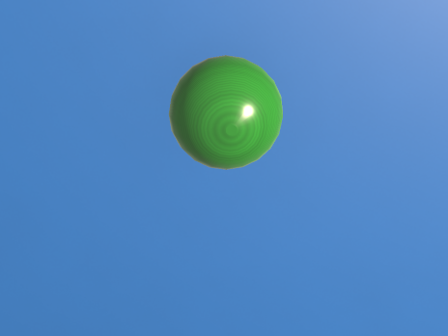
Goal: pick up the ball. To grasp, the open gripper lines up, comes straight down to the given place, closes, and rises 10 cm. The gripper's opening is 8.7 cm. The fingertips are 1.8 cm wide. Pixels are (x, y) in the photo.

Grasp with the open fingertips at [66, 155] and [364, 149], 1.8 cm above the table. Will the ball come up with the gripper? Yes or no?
Yes
